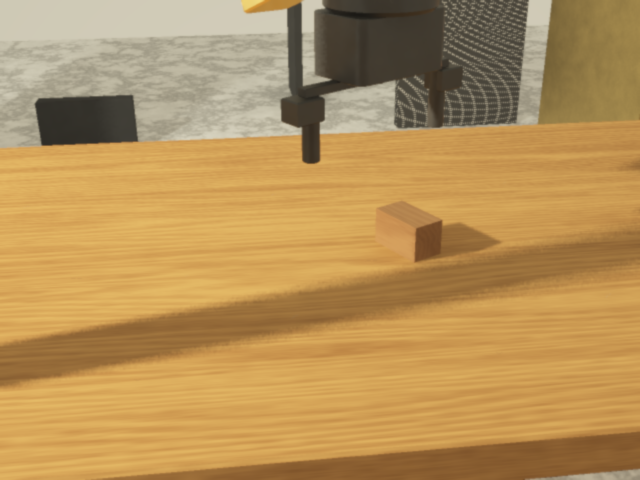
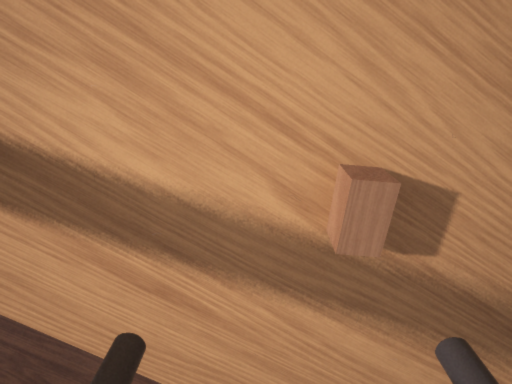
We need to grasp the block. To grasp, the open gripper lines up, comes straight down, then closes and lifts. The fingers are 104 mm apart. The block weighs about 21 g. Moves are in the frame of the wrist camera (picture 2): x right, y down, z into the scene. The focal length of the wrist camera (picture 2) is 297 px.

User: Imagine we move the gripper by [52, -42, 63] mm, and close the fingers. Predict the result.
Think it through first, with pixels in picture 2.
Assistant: Open fingertips: [277, 215] and [459, 216]
Their height above the table: 25 mm
Way in: clear.
The fingers overlap it by 4 mm from their tips.
Width at the pads: 26 mm
Once gripped, the pads press on it about 5° from head-on.
Weight: about 21 g
Center of mass: [359, 209], 1 mm horizontally from the middle of where it's gripped
The pads can hold that.
Answer: It's held firmly, and lifts cleanly.

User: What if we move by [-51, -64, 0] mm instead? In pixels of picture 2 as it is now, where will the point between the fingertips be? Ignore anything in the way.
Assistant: [149, 169]

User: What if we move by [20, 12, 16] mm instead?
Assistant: [333, 354]

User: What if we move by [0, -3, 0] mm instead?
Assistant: [289, 337]
